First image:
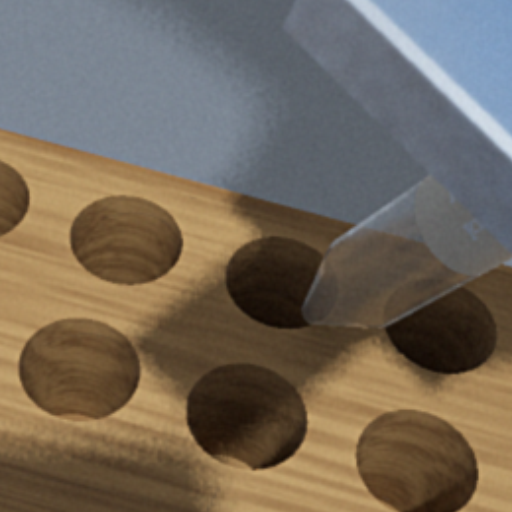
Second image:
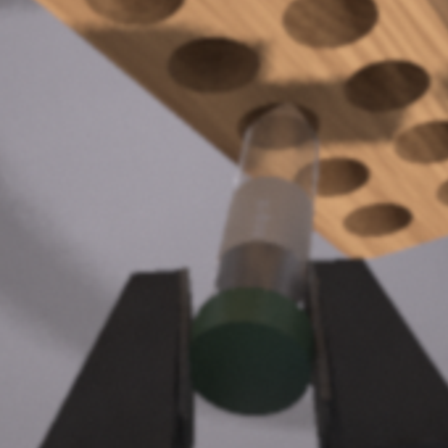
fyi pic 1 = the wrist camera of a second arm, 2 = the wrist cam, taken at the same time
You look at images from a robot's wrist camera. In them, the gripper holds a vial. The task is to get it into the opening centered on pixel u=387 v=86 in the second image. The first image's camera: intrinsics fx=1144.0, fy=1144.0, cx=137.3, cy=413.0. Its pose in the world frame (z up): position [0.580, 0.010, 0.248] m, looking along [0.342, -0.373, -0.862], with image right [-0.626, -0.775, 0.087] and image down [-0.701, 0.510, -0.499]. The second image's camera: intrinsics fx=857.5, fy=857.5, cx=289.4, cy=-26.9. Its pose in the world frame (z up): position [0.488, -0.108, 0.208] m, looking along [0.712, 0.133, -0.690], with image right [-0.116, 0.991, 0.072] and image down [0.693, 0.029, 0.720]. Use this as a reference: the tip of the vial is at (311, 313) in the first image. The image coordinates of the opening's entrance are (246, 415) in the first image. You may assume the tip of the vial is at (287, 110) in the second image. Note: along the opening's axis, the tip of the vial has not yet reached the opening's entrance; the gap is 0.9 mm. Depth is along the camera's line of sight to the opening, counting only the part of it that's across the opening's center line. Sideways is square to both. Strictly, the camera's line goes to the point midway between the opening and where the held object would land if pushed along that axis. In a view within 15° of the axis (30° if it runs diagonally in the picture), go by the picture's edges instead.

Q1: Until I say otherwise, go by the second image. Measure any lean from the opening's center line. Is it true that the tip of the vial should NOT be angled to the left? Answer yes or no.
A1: no
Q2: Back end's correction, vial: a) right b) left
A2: a
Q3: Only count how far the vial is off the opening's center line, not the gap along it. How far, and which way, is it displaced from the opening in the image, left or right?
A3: 21 mm left
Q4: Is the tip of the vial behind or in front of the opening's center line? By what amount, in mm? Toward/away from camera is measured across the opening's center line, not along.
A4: Behind, 3 mm
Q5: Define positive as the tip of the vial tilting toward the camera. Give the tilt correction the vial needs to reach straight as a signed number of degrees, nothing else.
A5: 24
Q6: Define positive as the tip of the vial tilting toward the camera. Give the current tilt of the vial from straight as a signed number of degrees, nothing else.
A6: -24
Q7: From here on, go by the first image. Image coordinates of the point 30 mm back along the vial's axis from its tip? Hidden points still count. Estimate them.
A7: (444, 231)
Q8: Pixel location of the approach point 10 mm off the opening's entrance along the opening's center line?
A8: (259, 379)
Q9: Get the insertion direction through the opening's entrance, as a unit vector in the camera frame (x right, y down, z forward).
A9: [-0.09, 0.50, 0.86]
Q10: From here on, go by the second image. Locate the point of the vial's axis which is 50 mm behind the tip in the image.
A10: (260, 284)
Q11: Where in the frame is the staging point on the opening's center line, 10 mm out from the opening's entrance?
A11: (394, 127)
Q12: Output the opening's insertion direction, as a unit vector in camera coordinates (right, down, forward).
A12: [-0.07, -0.72, 0.69]
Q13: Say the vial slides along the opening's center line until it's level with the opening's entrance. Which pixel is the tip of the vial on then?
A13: (286, 106)
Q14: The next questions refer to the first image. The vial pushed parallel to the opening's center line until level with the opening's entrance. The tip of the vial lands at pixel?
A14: (310, 316)
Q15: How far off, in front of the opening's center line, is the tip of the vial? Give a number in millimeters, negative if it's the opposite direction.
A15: -21
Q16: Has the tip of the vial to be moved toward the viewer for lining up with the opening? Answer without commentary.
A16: Yes
